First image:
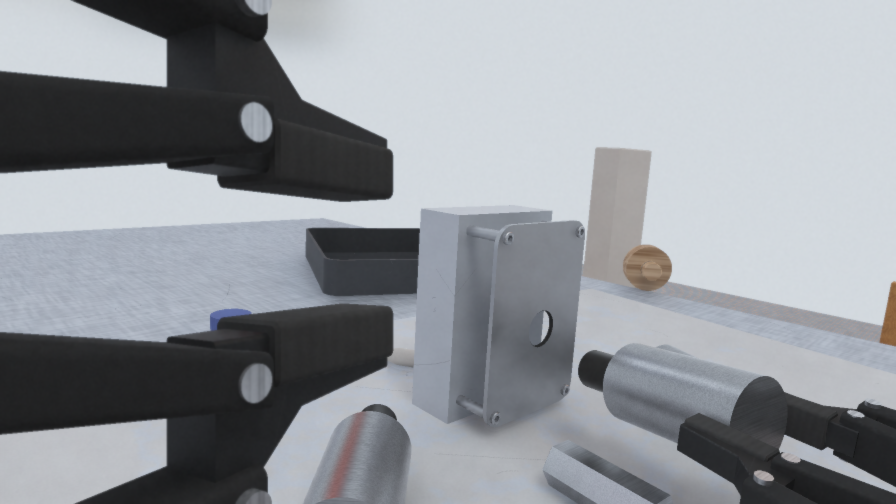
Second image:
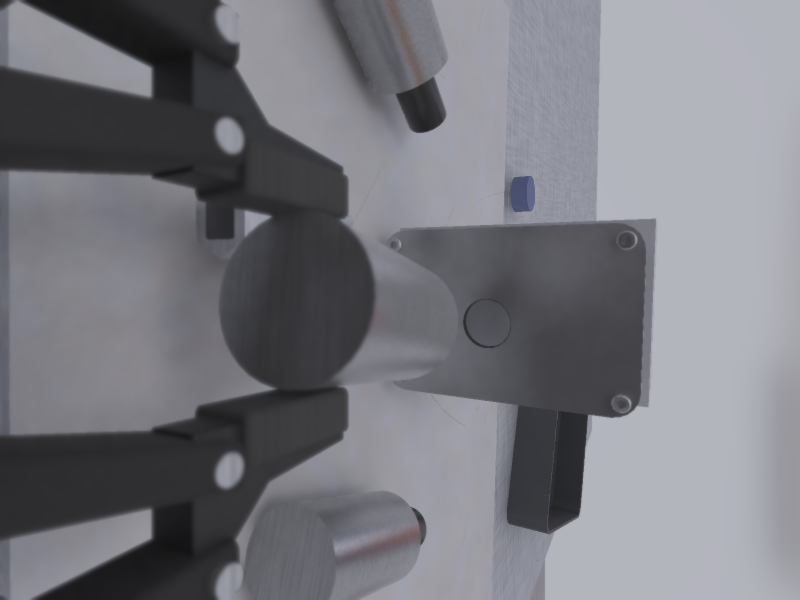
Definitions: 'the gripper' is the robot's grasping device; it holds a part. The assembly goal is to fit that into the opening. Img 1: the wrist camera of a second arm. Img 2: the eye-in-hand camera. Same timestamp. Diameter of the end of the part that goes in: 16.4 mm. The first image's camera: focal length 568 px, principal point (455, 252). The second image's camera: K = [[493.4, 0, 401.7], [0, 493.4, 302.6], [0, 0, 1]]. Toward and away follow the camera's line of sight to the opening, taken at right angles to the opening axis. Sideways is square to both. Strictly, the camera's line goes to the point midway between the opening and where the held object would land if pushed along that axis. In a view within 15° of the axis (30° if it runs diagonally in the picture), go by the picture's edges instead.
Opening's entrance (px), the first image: (541, 328)
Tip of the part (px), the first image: (591, 368)
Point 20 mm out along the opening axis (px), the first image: (576, 340)
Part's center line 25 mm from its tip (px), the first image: (635, 383)
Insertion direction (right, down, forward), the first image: [-0.68, -0.17, 0.72]
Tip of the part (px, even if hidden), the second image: (427, 327)
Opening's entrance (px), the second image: (486, 323)
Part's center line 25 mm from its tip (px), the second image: (399, 321)
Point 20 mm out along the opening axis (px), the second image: (466, 332)
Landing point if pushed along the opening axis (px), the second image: (463, 314)
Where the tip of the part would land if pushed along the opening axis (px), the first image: (535, 347)
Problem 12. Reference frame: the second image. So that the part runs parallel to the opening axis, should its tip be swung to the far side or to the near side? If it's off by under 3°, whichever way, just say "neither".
Near side
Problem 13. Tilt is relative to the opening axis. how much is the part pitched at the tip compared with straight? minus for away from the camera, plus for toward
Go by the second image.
-12°
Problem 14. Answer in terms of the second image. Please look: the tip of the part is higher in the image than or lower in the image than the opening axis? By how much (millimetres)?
6.2 mm higher
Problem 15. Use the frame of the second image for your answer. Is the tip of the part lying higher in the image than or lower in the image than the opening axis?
Higher
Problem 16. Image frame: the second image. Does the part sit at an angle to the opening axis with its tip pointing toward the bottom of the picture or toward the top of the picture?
Down
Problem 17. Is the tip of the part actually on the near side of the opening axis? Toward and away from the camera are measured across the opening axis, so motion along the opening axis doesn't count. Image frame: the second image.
No
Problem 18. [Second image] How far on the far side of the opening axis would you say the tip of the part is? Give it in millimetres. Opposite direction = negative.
6.9
